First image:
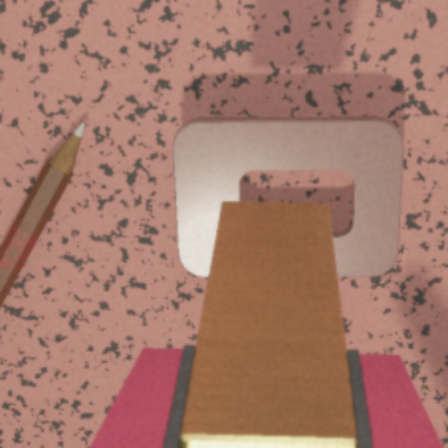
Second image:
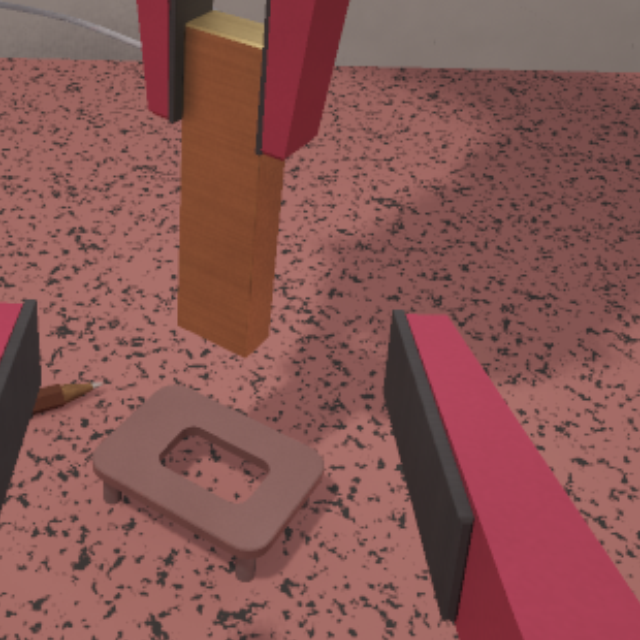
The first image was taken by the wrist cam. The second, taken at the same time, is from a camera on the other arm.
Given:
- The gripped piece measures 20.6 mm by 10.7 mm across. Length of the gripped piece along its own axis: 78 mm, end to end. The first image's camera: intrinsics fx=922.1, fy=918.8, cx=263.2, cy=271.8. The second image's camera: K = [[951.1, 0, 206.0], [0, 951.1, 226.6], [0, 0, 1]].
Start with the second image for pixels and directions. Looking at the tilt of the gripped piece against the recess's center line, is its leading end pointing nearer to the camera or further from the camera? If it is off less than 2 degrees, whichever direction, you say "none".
none
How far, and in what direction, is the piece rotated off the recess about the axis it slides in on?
2 degrees clockwise
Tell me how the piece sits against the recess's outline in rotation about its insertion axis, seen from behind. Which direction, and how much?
Clockwise, 2 degrees
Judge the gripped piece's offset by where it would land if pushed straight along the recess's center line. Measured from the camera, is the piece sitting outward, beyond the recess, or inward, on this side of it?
Outward
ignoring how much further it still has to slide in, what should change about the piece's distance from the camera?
make it closer
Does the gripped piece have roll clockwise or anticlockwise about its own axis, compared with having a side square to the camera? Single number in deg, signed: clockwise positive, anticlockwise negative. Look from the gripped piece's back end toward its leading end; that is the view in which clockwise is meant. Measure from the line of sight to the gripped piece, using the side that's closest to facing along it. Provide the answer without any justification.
33
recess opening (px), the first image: (296,204)
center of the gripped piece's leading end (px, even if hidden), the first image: (274,227)
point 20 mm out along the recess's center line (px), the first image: (297,237)
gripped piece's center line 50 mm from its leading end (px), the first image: (271,355)
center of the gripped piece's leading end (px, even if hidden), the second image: (222,332)
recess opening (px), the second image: (214,463)
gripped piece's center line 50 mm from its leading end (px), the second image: (233,152)
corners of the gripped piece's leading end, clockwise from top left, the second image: (179,326), (201,307), (266,337), (244,358)
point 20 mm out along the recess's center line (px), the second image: (217,406)
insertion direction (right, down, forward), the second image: [-0.04, 0.84, 0.54]
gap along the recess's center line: 0.0354 m
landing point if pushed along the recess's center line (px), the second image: (216,435)
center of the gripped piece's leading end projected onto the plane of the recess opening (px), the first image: (276,169)
